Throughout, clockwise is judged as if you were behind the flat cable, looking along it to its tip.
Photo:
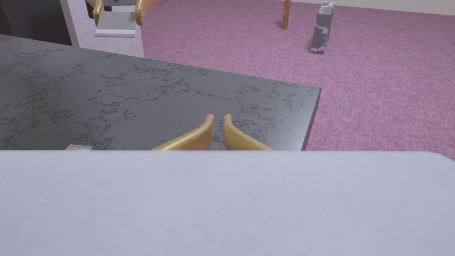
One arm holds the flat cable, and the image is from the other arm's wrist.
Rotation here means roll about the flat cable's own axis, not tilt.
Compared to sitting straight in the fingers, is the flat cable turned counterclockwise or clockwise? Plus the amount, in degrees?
Counterclockwise, 4°
